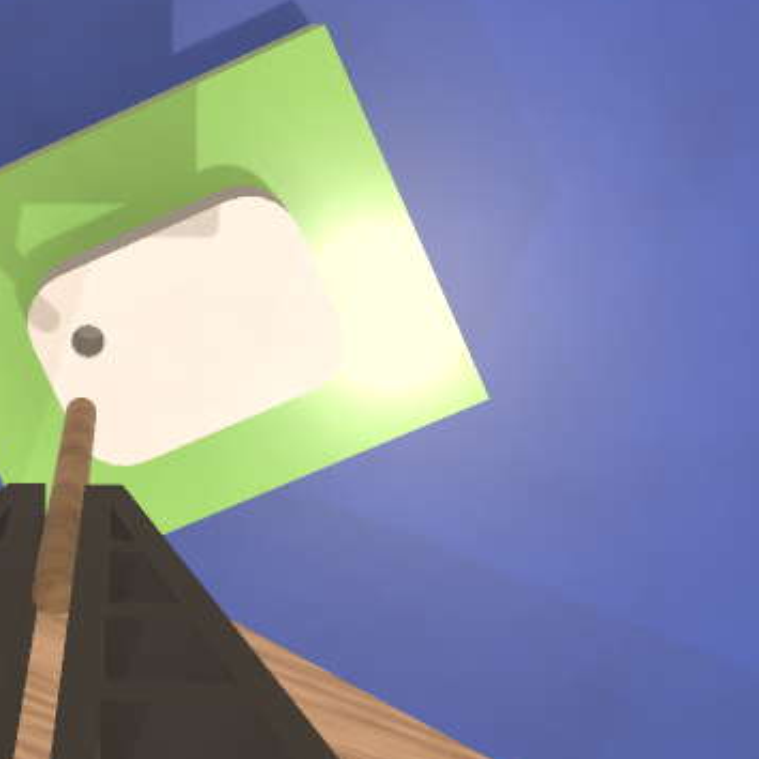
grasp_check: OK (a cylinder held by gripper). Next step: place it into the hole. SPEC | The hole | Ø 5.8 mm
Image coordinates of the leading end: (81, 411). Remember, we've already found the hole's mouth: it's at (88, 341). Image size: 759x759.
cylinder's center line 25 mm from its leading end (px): (73, 462)
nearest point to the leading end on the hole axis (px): (80, 391)
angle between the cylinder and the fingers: 0 deg
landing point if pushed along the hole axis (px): (89, 359)
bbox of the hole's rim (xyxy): [72, 325, 104, 357]
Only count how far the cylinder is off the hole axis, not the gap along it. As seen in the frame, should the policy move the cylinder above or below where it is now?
Above
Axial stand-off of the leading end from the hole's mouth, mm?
Unclear when looking along the axis: probably 20 to 45 mm. A look from the side would settle it.
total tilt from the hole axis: 0 deg
